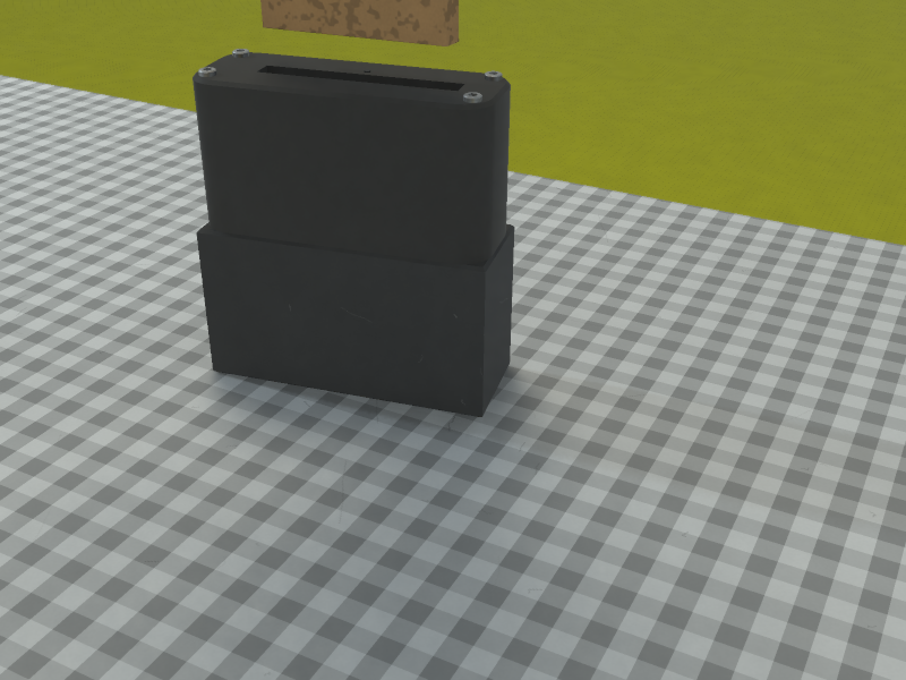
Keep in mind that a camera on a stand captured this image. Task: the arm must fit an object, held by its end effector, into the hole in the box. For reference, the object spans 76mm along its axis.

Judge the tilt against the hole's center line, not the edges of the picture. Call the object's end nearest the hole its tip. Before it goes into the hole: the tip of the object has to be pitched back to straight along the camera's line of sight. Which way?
Away from the lens

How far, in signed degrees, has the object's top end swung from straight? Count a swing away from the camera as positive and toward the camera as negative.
+3°

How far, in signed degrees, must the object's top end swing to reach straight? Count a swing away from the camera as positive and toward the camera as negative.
-3°
